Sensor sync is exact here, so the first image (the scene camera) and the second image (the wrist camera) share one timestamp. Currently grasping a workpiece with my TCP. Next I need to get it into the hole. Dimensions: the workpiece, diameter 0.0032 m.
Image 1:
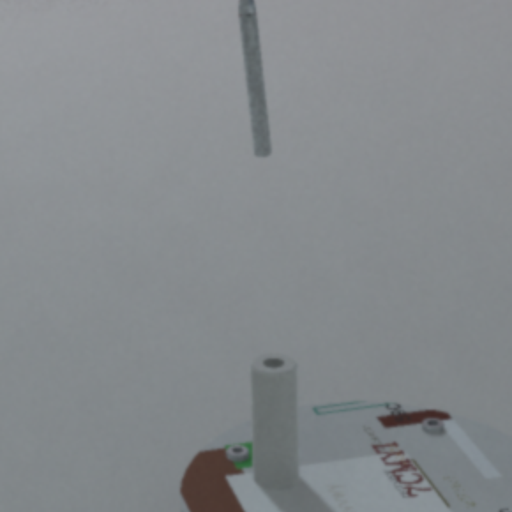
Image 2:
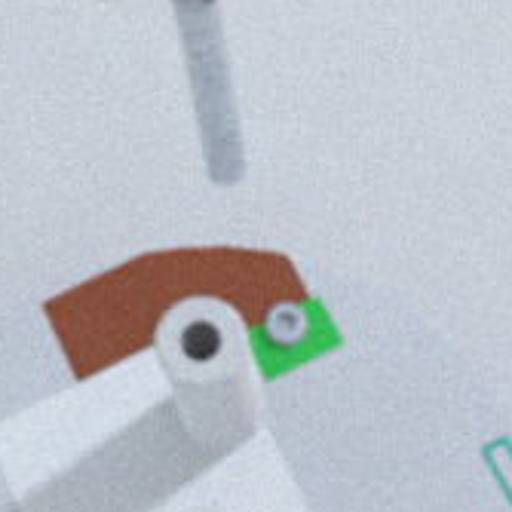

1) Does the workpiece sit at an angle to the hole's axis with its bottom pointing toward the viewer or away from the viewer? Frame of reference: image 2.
toward

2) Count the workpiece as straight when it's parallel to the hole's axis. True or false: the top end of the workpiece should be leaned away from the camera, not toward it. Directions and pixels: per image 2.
False

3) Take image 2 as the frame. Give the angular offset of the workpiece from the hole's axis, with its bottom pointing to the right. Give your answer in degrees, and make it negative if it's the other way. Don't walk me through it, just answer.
-1

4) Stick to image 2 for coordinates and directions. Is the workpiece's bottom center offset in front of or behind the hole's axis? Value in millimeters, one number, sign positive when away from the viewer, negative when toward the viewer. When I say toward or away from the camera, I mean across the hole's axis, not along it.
0.4

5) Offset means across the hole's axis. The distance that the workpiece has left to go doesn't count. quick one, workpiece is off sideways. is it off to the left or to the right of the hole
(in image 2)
to the right

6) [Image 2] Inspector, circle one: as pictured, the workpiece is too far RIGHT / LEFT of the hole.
Right
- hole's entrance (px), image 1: (273, 362)
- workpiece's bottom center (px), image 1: (263, 155)
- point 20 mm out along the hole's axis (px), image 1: (271, 266)
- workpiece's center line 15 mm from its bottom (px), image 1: (254, 77)
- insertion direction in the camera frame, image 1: [0.09, 0.94, 0.34]
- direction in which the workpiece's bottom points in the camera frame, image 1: [0.17, 0.94, 0.31]
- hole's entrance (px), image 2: (200, 341)
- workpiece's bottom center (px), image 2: (227, 169)
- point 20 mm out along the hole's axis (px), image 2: (178, 275)
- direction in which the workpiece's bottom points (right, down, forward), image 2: [0.14, 0.53, 0.84]
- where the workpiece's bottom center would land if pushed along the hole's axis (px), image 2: (261, 319)
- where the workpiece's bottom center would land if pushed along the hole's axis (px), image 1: (267, 348)

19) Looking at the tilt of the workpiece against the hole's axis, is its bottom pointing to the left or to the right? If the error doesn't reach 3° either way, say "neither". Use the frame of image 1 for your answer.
right

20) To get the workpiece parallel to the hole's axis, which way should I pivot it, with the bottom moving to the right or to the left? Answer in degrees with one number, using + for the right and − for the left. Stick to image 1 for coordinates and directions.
-5

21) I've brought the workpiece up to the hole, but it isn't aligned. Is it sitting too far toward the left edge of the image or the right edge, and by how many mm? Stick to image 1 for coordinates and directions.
The left edge, 1.0 mm

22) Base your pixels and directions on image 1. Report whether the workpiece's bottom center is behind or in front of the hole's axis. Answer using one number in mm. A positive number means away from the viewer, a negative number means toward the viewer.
6.0

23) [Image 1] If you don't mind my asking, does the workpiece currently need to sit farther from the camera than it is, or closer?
closer
